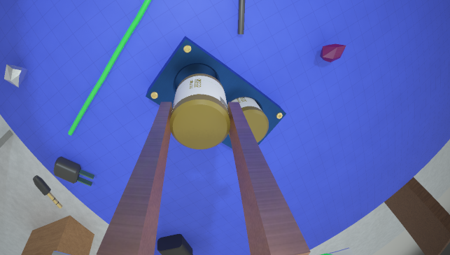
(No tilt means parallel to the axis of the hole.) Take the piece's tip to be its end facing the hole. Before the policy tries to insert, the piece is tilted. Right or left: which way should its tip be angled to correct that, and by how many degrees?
Left, 6 degrees
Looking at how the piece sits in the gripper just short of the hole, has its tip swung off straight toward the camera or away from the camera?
Its tip has swung 4° toward the camera.
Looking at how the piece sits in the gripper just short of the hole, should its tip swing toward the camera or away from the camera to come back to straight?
Its tip should swing 4° away from the camera.
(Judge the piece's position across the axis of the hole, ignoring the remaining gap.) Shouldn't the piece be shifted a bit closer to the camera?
No
